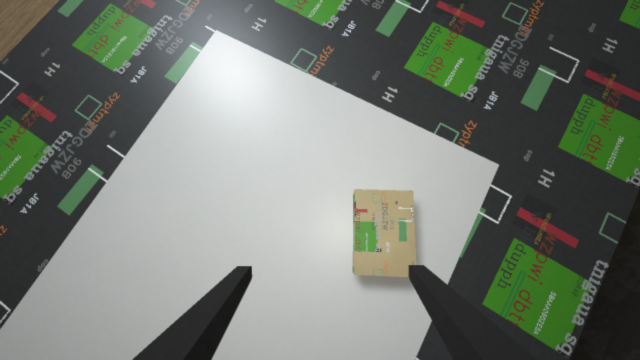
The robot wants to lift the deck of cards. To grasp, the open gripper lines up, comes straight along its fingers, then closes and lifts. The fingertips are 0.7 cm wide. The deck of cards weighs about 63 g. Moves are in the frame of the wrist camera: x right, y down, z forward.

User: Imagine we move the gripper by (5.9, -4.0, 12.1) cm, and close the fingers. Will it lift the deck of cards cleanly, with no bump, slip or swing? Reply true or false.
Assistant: false

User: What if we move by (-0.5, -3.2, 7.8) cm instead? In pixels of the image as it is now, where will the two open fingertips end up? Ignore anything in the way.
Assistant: (272, 195) and (366, 194)

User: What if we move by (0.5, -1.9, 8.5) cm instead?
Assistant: (286, 210) and (377, 209)

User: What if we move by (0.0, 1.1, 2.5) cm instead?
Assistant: (264, 274) and (393, 273)

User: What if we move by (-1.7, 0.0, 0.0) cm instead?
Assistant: (217, 271) and (373, 270)

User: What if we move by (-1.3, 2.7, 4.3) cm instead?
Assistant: (250, 288) and (364, 288)

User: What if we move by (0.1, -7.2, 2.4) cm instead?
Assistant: (265, 132) and (395, 129)

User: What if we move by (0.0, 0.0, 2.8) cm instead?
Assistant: (264, 253) and (391, 252)

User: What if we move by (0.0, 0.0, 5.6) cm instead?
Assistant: (273, 242) and (379, 241)
